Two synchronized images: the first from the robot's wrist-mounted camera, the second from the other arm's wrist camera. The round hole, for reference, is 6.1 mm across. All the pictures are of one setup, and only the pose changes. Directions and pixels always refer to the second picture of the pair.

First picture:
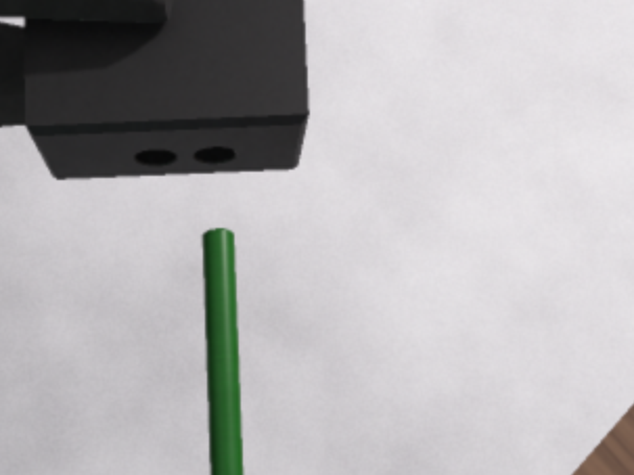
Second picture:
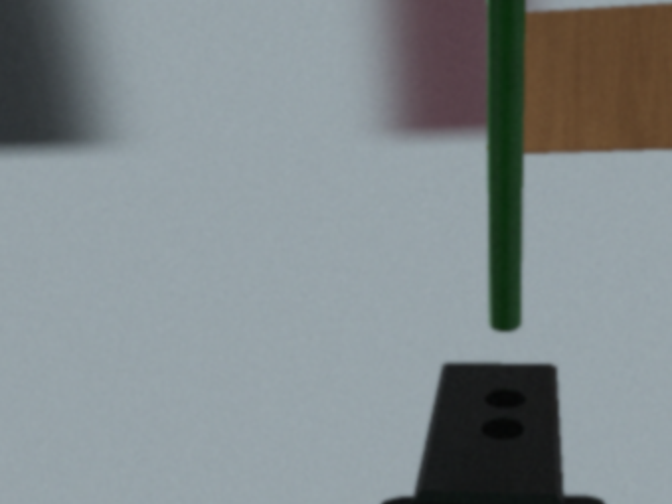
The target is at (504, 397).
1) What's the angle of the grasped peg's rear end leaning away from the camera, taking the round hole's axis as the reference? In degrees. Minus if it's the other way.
0
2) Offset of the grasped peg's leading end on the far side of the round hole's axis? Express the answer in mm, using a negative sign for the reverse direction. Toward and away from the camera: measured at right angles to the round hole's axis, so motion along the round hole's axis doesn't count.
0.0
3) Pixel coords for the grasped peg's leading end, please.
(504, 326)
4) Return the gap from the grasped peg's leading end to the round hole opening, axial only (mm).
11.7 mm

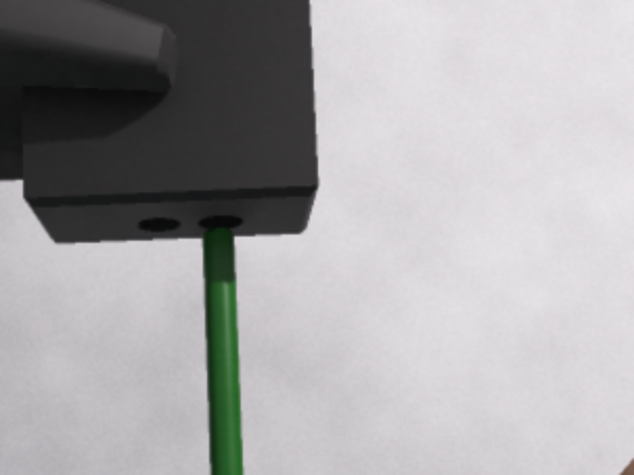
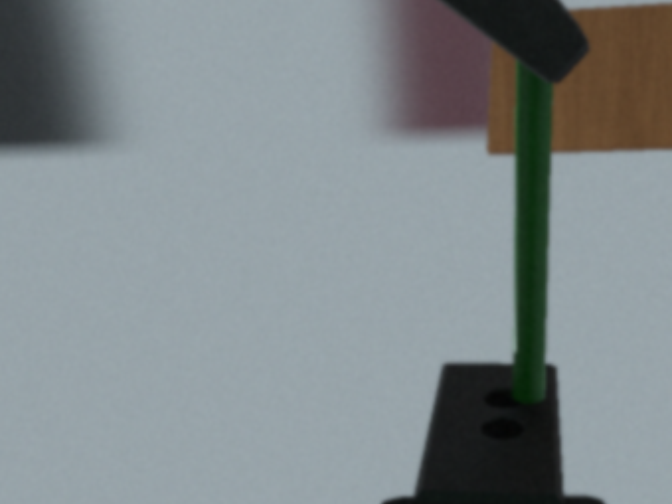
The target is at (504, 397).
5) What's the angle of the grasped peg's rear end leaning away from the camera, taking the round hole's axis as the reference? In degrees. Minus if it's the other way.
0
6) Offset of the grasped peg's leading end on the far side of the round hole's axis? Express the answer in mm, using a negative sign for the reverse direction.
-0.5
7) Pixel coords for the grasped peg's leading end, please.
(528, 397)
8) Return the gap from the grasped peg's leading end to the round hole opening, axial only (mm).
0.3 mm

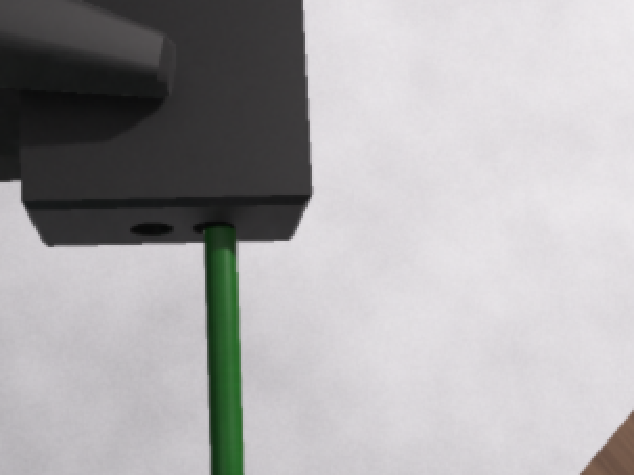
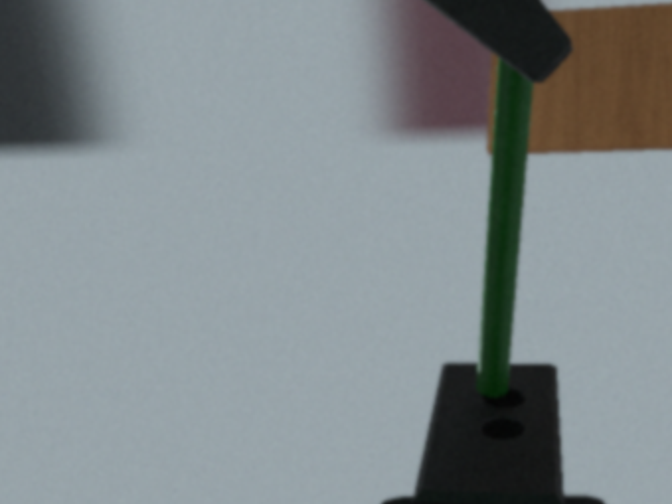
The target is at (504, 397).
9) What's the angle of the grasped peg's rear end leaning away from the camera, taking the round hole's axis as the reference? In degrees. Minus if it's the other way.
0
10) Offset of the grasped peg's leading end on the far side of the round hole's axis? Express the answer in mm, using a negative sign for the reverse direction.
1.0
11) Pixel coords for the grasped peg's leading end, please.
(491, 391)
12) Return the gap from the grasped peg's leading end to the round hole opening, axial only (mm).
0.6 mm

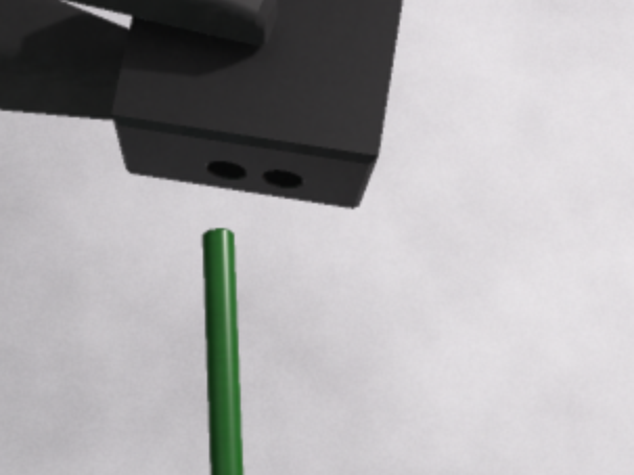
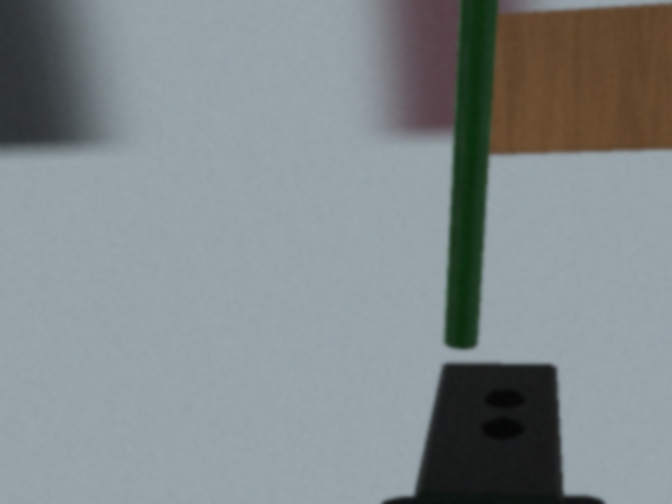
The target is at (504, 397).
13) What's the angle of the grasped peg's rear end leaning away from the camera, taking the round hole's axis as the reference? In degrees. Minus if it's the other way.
12
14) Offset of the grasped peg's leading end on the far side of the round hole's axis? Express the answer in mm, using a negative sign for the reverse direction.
-7.6
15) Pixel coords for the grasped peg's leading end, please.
(460, 346)
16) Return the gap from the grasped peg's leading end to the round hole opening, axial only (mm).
12.2 mm

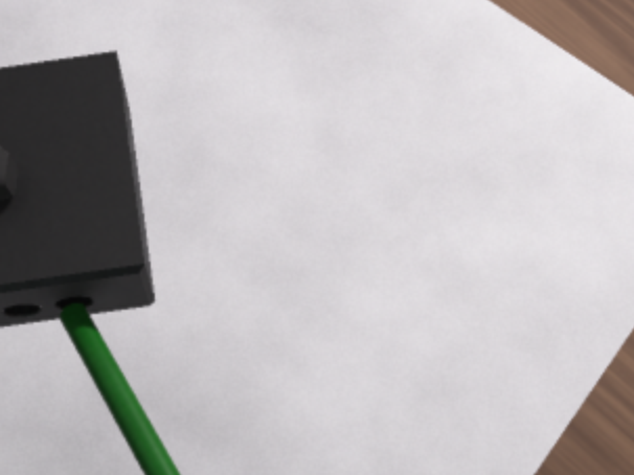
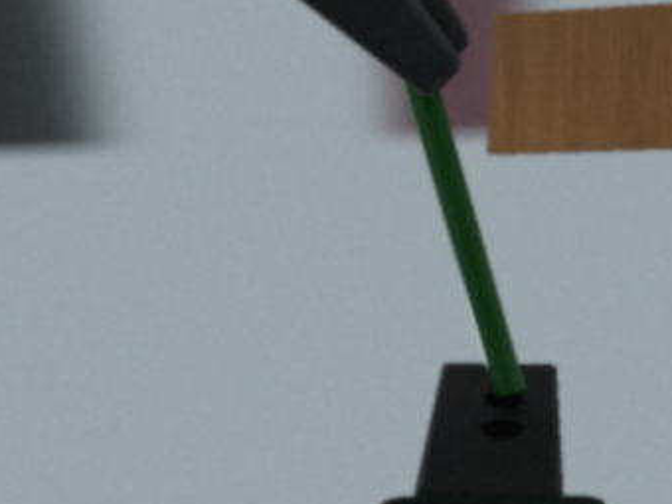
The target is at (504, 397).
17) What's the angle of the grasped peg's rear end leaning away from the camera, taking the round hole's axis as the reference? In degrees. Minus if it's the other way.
22
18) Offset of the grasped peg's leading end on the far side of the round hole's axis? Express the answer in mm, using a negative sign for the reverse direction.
-0.8
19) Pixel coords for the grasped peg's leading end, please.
(510, 394)
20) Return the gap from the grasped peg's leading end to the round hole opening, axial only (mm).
1.1 mm
